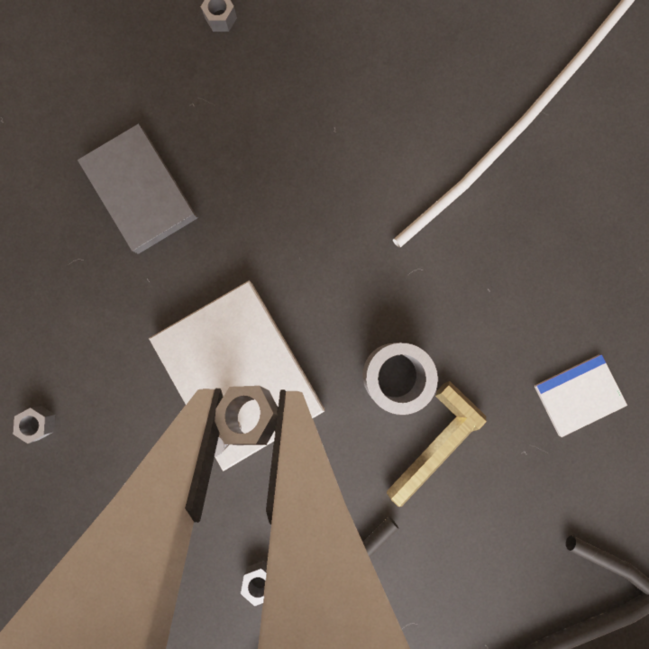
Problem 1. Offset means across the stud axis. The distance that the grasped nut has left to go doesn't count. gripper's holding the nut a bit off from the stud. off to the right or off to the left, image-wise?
to the right
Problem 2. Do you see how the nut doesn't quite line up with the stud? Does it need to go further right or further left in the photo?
It needs to go further left.
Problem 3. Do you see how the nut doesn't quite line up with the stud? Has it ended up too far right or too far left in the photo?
It's ended up too far right.
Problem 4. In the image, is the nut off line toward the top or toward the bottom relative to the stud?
Toward the top
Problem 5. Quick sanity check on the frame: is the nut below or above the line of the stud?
Above
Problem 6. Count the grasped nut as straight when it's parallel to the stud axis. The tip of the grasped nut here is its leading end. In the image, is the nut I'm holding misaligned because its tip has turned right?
Yes
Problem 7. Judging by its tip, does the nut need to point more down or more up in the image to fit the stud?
up
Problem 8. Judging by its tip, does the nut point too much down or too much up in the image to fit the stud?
down
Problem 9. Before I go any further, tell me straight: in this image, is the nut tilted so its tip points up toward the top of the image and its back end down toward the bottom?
No
